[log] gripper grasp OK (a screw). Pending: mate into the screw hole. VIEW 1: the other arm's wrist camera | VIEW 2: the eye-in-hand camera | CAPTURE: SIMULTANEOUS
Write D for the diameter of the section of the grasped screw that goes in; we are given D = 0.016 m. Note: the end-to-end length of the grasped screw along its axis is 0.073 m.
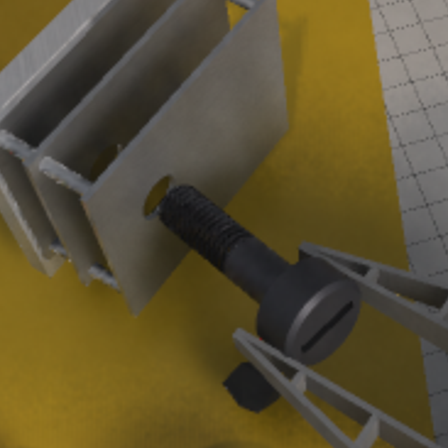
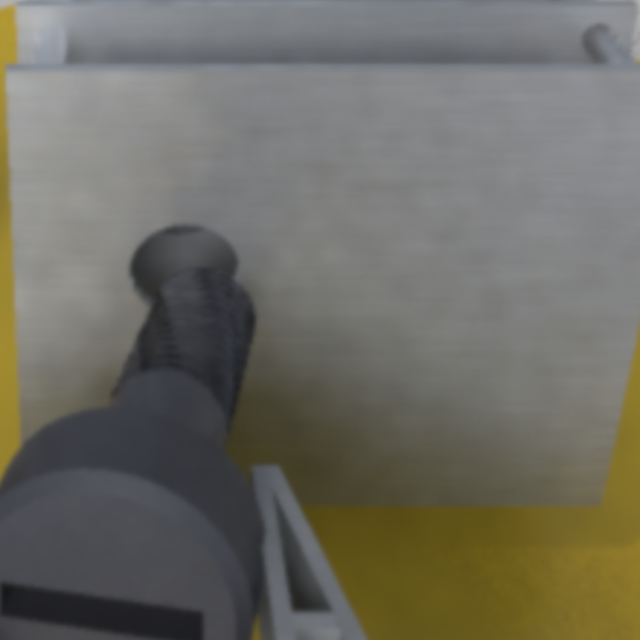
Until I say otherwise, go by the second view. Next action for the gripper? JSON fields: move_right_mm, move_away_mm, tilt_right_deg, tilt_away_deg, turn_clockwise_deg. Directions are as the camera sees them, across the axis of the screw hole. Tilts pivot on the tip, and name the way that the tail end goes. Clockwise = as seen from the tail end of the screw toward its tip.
{"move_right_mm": -2.5, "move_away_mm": -5.4, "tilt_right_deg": 11, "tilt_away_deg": 13, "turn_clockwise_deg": 0}

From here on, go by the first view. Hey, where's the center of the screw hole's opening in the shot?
(159, 197)

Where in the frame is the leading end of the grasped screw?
(176, 204)

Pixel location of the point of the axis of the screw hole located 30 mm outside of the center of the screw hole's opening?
(233, 241)

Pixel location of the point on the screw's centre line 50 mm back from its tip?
(275, 285)

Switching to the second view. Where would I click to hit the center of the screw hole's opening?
(184, 271)

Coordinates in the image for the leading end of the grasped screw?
(204, 314)

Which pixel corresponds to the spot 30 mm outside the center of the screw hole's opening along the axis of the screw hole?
(194, 402)

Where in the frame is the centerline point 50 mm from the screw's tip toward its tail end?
(142, 492)

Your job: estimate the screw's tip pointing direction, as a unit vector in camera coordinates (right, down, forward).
[0.20, -0.26, 0.95]

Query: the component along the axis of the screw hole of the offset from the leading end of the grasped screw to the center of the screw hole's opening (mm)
3.9 mm

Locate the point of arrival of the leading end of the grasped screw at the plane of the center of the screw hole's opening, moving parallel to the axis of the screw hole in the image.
(203, 299)

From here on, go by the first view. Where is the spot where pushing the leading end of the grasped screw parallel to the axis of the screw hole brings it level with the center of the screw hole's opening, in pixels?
(167, 198)
